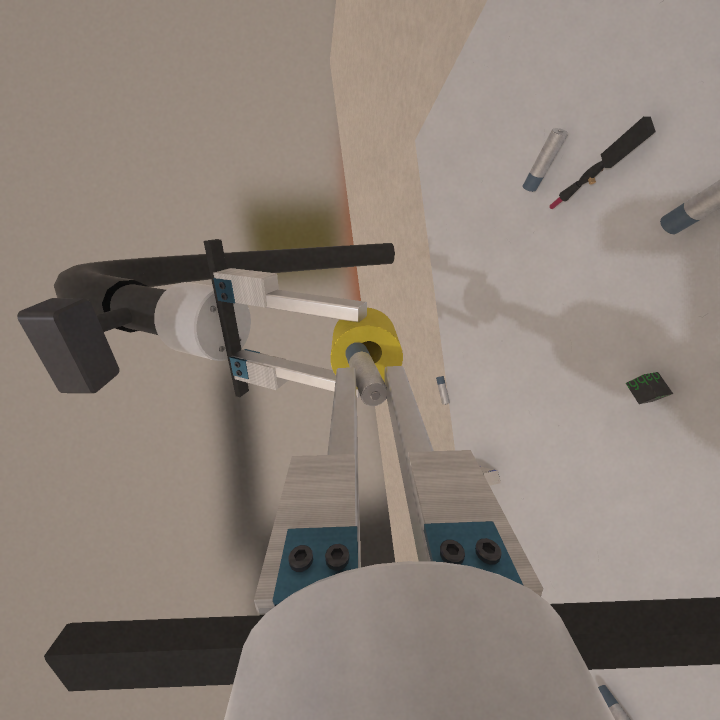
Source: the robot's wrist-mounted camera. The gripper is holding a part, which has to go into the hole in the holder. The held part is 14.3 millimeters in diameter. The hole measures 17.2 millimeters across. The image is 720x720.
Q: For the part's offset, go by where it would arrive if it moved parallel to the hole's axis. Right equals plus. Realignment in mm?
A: 8.0 mm

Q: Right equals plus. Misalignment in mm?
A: -8.0 mm

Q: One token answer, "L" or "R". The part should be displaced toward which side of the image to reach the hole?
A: R

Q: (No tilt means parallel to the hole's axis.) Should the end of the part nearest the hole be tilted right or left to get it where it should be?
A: right

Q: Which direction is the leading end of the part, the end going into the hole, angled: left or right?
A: left

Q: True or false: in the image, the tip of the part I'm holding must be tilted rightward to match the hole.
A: True

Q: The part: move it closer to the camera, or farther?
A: Farther

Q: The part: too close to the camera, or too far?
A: Too close
